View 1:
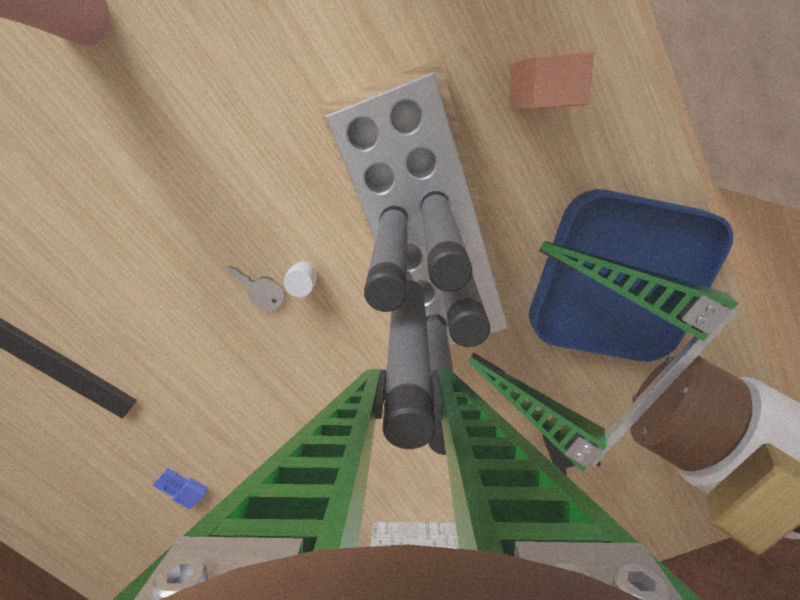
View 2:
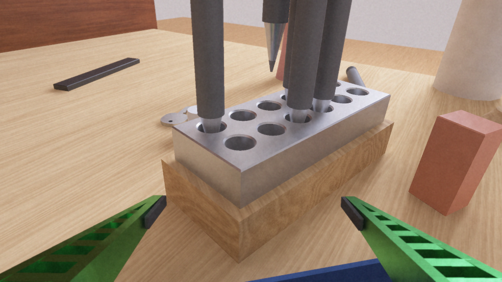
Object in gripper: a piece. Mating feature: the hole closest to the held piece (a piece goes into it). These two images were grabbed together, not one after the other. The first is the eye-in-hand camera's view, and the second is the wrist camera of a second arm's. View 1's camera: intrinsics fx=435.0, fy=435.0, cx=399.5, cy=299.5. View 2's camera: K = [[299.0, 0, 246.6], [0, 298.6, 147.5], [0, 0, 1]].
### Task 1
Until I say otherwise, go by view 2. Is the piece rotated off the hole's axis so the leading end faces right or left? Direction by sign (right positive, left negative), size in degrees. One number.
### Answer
0
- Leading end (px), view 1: (408, 272)
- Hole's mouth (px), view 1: (408, 257)
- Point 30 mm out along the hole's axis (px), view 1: (408, 277)
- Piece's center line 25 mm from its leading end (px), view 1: (408, 290)
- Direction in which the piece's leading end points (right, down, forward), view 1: [0.01, -0.42, 0.91]
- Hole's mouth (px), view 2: (269, 105)
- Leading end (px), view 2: (271, 71)
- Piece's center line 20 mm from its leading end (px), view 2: (273, 38)
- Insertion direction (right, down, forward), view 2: [-0.03, 0.86, 0.51]
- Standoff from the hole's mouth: 22.7 mm
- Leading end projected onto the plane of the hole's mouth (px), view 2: (269, 105)
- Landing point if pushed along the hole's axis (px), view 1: (408, 258)
